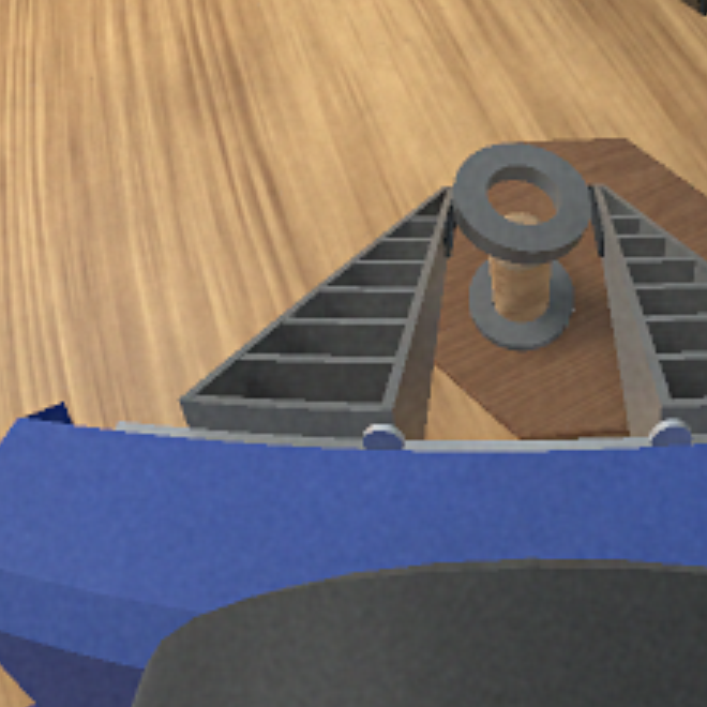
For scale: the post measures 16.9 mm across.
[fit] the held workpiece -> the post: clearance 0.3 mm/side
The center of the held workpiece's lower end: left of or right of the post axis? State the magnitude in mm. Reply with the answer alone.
0 mm

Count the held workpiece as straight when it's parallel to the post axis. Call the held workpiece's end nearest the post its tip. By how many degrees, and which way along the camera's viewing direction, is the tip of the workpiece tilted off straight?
10° toward the camera

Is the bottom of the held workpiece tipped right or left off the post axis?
Left

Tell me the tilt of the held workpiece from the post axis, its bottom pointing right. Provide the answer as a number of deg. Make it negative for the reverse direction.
-12
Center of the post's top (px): (519, 238)
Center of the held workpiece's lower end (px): (519, 208)
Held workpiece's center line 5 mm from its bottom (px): (523, 195)
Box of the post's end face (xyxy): [493, 215, 545, 262]
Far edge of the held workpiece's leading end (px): (516, 158)
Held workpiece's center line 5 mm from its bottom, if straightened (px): (519, 197)
